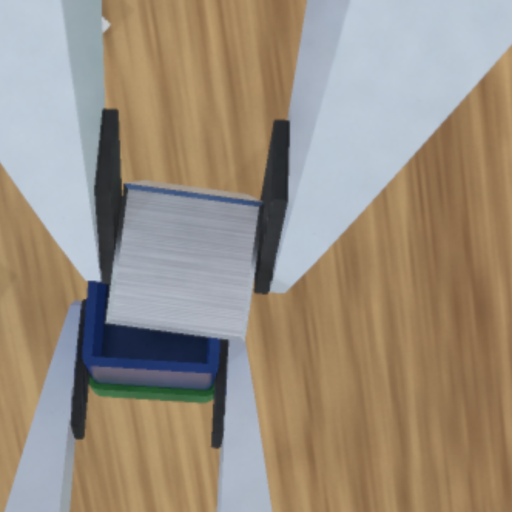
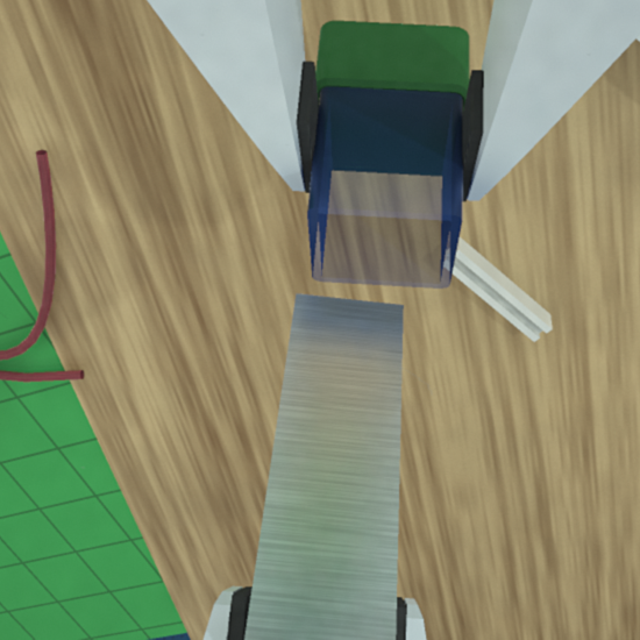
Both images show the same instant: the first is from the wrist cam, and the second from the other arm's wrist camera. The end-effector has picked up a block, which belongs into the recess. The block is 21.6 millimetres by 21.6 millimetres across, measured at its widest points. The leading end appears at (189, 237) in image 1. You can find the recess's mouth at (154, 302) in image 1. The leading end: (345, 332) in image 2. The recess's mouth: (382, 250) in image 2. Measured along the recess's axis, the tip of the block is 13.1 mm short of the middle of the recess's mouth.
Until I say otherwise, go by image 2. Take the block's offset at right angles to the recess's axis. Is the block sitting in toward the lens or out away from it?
out

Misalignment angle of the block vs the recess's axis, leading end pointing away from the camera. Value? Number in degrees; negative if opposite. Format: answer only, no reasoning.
+17

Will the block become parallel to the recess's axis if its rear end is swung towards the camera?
No

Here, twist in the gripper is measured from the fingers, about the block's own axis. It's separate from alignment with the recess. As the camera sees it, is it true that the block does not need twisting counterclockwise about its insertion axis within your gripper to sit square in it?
No

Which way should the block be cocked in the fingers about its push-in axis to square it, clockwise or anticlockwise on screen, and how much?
anticlockwise, 4°

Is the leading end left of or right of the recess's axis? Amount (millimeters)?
6.5 mm left

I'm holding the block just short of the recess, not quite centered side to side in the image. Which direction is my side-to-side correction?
Rightward.

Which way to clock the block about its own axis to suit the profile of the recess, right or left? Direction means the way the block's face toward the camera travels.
Left

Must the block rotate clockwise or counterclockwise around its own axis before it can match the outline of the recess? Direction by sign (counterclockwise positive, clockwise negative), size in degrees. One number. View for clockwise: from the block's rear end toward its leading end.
+4

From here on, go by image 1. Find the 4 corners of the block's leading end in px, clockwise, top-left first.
(148, 184), (242, 197), (229, 290), (136, 278)

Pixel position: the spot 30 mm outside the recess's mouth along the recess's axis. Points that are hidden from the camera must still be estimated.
(151, 274)

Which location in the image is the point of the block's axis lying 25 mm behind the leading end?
(187, 244)

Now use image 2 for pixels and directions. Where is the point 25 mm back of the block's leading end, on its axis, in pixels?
(336, 431)

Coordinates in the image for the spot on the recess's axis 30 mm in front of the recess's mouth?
(374, 389)

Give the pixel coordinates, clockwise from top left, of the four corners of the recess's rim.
(318, 213), (451, 220), (440, 284), (321, 277)

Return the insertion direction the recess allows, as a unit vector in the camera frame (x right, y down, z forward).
[0.06, -0.85, 0.53]

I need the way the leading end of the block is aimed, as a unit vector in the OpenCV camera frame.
[0.05, -0.65, 0.76]

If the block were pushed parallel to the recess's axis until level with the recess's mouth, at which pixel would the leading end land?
(349, 276)

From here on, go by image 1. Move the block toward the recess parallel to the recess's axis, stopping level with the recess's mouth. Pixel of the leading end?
(188, 252)
